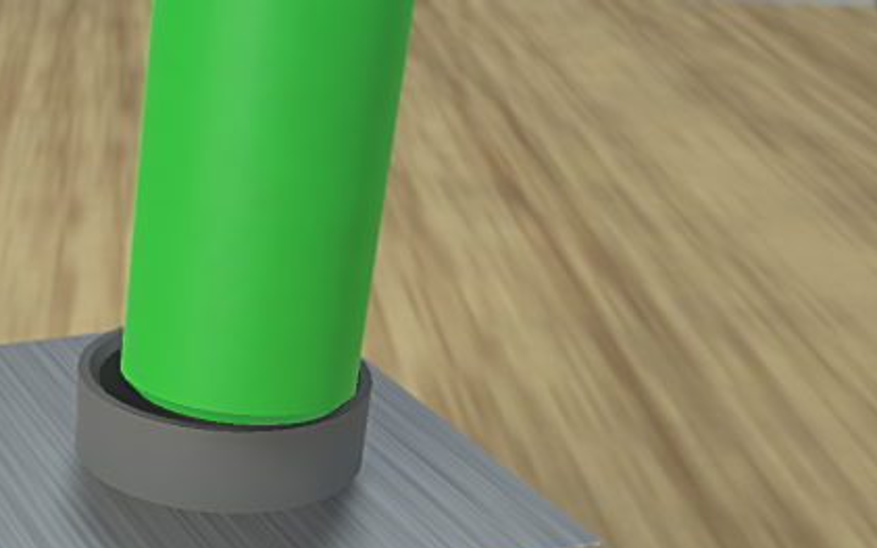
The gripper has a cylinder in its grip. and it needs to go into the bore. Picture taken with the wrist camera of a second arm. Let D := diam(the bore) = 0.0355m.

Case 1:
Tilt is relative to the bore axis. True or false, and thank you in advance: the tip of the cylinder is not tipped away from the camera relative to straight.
True

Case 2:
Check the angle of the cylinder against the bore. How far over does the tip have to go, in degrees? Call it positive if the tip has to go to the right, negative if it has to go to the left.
+1.7°

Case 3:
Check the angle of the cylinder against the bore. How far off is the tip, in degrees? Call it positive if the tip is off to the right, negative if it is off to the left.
-1.7°

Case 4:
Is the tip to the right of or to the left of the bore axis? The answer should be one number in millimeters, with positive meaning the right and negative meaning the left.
1.9

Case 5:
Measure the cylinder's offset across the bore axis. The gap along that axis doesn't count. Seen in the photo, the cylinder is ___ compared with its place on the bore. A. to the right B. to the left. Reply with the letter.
A

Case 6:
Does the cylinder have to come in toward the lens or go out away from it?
out

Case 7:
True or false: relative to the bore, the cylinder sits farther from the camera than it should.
False
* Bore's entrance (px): [223, 369]
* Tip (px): [235, 388]
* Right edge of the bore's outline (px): [350, 377]
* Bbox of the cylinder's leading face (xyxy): [134, 356, 338, 424]
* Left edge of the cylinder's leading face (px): [134, 379]
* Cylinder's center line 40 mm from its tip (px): [272, 83]
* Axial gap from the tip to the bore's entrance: 2.4 mm
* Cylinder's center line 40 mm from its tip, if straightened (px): [262, 88]
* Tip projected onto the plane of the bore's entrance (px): [234, 405]
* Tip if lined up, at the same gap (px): [225, 353]
